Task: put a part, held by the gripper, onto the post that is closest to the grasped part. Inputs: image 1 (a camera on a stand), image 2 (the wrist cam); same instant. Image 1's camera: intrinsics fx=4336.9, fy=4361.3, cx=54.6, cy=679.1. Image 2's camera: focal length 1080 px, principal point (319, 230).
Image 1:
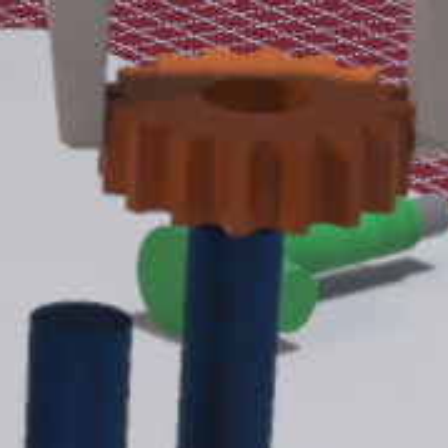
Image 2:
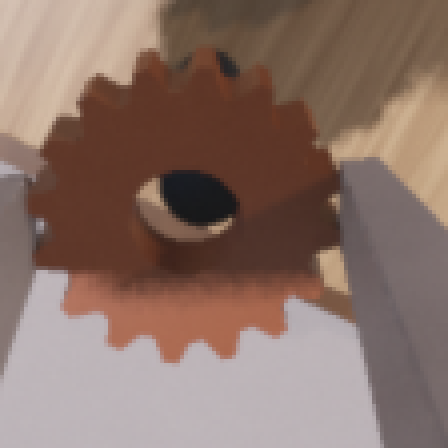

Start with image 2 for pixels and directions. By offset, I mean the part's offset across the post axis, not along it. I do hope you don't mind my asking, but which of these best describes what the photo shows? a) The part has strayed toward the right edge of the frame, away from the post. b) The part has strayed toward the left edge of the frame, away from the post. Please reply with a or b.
b
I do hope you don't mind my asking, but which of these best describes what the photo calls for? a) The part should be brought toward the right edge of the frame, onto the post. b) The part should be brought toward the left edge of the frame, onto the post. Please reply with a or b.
a
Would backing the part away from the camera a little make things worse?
No
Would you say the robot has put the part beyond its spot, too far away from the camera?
No
